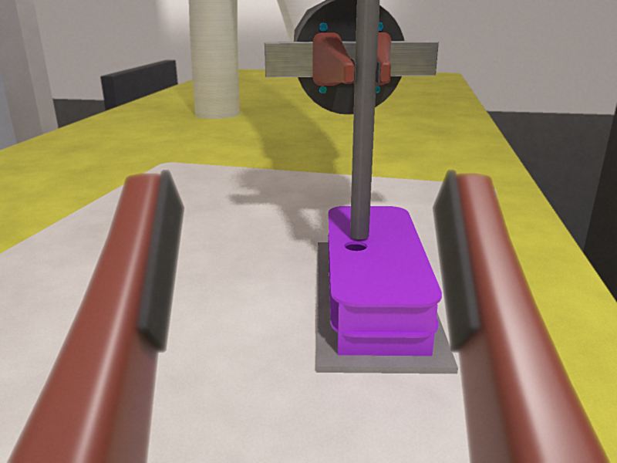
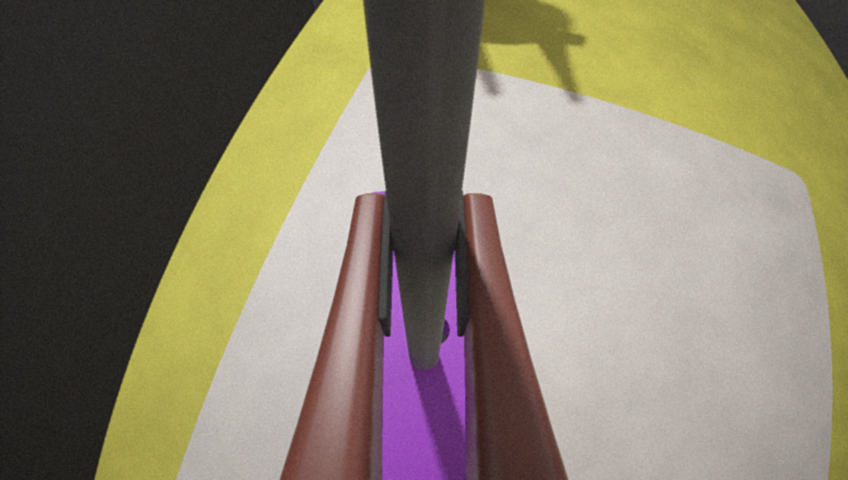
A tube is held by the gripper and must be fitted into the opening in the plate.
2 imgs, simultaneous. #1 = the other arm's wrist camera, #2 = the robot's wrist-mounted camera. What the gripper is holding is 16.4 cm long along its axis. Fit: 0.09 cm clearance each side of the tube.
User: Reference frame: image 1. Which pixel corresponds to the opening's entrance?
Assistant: (355, 246)
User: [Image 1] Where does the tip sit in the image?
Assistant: (359, 235)
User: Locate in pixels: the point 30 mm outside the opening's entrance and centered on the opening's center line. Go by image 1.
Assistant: (357, 195)
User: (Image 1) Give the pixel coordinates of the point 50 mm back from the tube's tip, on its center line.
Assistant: (362, 150)
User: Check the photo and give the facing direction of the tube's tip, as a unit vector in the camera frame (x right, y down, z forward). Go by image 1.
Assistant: [0.00, 0.92, 0.40]
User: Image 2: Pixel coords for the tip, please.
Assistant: (423, 355)
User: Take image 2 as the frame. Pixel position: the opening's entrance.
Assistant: (432, 329)
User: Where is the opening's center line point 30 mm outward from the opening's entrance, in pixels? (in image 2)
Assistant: (434, 302)
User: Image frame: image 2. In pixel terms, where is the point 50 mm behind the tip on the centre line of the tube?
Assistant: (423, 311)
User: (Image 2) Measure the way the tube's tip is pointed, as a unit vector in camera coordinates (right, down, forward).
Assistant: [0.00, 0.47, 0.88]
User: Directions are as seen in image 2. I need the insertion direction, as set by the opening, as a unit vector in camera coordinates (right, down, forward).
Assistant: [0.00, 0.47, 0.88]
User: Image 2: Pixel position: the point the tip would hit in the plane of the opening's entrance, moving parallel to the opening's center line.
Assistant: (423, 356)
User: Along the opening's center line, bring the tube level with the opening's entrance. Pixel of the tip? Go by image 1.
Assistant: (359, 238)
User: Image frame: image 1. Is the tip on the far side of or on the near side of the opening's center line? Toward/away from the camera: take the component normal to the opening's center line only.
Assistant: Far side
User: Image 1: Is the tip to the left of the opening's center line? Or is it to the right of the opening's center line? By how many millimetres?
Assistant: Right, 1.8 mm
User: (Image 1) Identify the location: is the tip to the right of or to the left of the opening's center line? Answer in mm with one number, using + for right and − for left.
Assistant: 1.8
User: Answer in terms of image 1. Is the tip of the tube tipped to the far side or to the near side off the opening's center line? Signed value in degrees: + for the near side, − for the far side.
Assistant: 0.0
